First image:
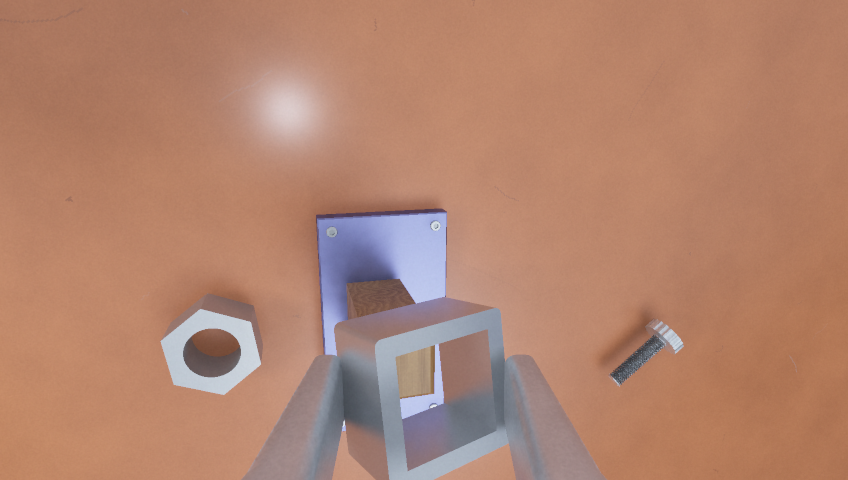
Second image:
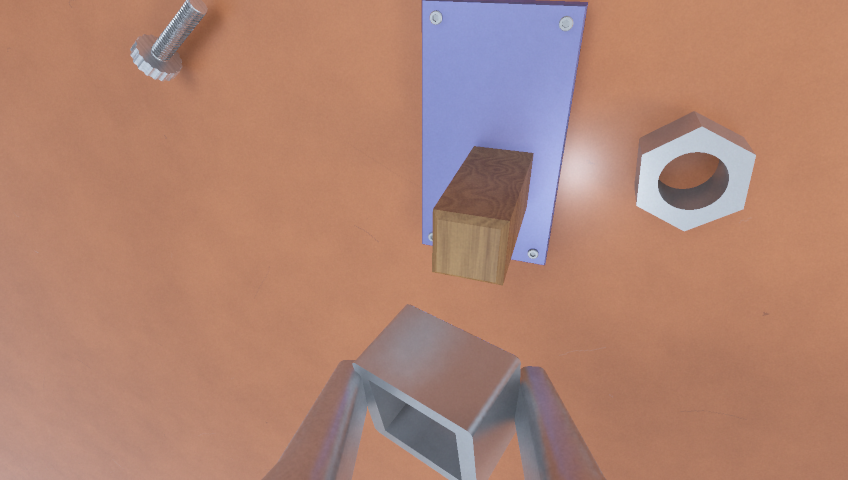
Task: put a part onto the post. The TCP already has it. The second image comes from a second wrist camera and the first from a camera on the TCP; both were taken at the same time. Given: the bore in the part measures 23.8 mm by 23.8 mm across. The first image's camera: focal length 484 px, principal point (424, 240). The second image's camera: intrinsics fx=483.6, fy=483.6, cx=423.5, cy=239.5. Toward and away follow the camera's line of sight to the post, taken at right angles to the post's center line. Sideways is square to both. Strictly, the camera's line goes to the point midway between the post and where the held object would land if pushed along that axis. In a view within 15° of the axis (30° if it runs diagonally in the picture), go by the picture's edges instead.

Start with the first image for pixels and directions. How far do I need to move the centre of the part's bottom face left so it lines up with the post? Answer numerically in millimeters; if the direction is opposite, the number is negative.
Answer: -0.5
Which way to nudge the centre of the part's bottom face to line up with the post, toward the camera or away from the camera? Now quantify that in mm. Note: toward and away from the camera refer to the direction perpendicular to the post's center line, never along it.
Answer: away, 17.9 mm
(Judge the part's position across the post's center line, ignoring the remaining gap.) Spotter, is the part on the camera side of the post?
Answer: Yes
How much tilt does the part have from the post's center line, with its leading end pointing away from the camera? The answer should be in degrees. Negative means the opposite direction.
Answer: 5
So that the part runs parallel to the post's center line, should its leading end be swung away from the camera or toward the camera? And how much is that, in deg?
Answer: toward, 5 degrees
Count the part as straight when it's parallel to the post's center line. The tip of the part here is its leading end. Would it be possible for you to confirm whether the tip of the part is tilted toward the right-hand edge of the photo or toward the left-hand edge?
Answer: It is tilted toward the left-hand edge.
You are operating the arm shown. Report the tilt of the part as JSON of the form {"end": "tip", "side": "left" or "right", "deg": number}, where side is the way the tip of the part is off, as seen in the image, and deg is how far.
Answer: {"end": "tip", "side": "left", "deg": 21}
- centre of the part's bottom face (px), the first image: (400, 371)
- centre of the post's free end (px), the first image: (402, 371)
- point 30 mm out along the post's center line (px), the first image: (428, 429)
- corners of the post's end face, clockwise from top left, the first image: (373, 348), (430, 341), (430, 392), (374, 401)
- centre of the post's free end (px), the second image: (466, 251)
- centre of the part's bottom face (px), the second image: (463, 366)
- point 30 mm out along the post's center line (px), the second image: (437, 316)
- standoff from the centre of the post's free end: 28.2 mm
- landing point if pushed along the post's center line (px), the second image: (485, 300)
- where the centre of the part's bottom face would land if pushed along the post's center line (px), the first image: (380, 325)
